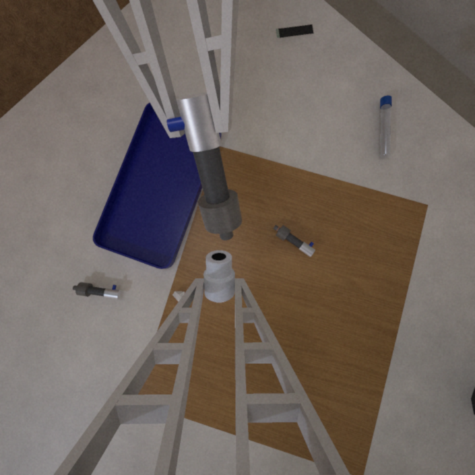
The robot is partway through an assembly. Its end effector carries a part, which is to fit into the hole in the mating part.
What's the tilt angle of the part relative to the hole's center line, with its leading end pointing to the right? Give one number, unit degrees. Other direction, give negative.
11
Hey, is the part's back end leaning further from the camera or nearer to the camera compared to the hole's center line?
Nearer
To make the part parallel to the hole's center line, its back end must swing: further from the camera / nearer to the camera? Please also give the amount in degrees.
Further, 7°
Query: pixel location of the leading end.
[226, 236]
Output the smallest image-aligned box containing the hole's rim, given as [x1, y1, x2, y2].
[211, 252, 226, 260]
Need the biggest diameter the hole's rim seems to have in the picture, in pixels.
15 px
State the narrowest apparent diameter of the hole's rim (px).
8 px
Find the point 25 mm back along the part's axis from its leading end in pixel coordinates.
[215, 190]
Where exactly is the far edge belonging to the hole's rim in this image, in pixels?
[218, 252]
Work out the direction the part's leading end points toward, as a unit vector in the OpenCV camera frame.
[0.17, 0.80, 0.57]
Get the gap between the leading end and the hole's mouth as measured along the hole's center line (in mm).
11.2 mm
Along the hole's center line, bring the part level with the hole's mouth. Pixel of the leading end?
[227, 256]
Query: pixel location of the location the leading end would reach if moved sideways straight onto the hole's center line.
[218, 236]
